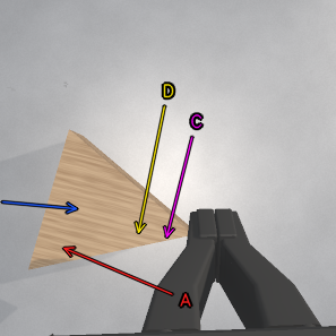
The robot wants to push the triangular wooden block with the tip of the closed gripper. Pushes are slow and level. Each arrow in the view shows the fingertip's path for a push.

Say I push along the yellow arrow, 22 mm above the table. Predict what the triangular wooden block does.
It slides, and turns clockwise by about 45° (seen from above).

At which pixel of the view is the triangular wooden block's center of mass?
[103, 207]

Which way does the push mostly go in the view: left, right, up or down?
down
